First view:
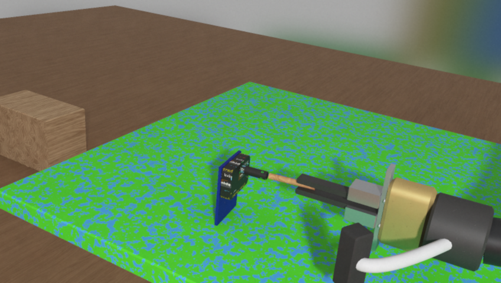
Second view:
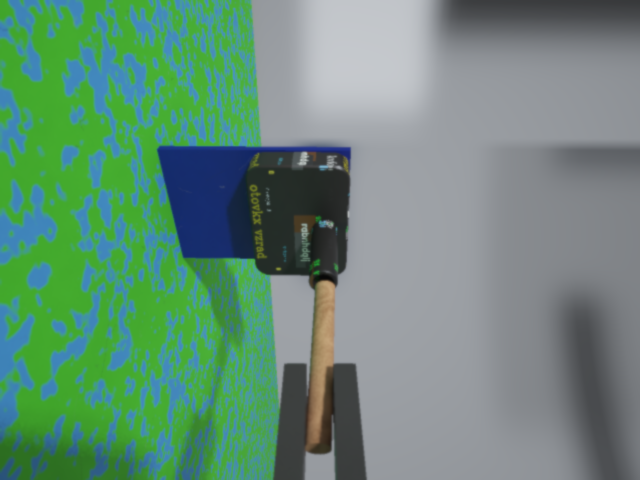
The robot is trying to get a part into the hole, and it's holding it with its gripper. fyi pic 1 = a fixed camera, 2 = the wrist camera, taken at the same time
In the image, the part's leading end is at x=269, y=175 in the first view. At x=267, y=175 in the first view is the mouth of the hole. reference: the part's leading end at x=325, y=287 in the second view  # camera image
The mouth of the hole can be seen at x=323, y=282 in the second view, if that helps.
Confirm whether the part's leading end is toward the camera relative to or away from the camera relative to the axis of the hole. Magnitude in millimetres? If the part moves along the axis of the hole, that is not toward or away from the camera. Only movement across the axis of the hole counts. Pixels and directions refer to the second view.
0 mm
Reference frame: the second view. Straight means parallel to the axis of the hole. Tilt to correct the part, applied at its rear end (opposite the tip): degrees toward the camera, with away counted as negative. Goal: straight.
6°
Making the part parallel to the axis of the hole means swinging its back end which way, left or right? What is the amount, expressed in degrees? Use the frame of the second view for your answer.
right, 1 degree
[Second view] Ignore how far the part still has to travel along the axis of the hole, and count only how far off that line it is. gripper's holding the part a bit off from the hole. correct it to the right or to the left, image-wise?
to the left
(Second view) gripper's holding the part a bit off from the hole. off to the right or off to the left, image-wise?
to the right
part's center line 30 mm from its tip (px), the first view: x=291, y=181
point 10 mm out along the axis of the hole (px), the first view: x=274, y=177
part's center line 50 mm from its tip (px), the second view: x=319, y=411
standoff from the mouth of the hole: 3 mm
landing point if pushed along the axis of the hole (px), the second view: x=325, y=283
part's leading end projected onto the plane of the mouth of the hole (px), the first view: x=267, y=175
